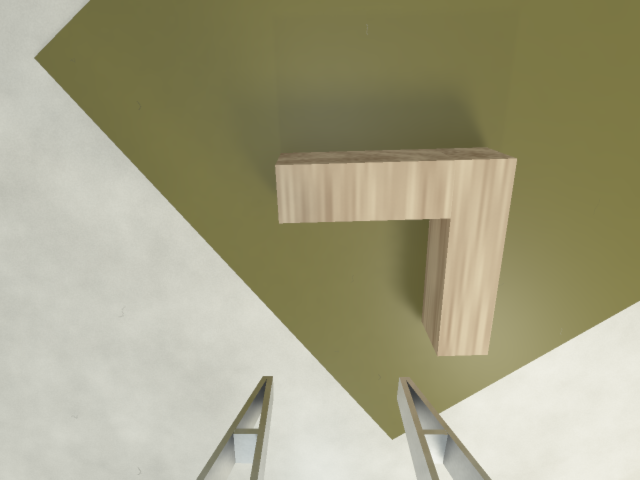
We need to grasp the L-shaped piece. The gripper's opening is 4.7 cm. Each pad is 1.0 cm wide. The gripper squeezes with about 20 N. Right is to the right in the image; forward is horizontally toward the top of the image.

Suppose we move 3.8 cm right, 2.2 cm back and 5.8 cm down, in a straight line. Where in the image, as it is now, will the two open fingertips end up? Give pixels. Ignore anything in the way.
(357, 342) and (446, 343)

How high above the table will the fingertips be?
2.6 cm

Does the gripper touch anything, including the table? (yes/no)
yes

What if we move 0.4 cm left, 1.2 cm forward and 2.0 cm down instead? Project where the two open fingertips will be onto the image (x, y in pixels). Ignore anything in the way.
(266, 328) and (381, 329)

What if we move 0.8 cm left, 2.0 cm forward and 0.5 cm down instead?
(249, 334) and (376, 335)

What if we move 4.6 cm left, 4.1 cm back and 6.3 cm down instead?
(203, 367) and (288, 367)

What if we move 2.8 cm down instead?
(279, 341) and (385, 342)

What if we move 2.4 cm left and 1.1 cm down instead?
(216, 367) and (334, 368)

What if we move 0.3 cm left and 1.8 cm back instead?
(266, 423) and (386, 424)

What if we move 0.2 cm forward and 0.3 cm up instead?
(272, 388) and (399, 389)

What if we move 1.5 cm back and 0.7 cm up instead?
(273, 433) and (398, 434)
